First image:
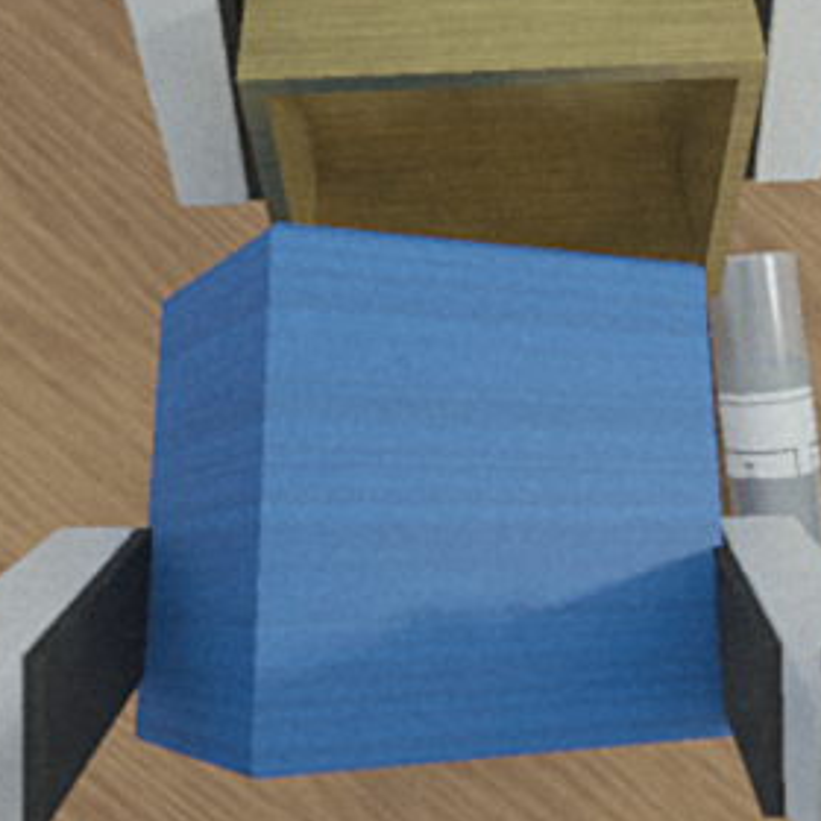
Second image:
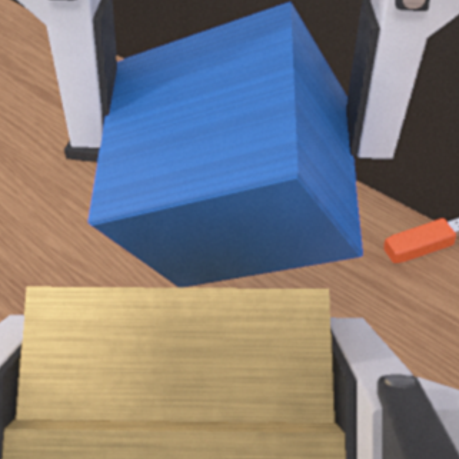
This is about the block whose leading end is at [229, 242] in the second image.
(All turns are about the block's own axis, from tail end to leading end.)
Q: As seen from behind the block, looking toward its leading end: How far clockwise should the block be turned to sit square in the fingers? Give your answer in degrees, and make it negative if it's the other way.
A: -28
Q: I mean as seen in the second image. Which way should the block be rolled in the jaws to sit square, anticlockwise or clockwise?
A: clockwise
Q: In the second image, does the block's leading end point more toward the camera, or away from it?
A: toward
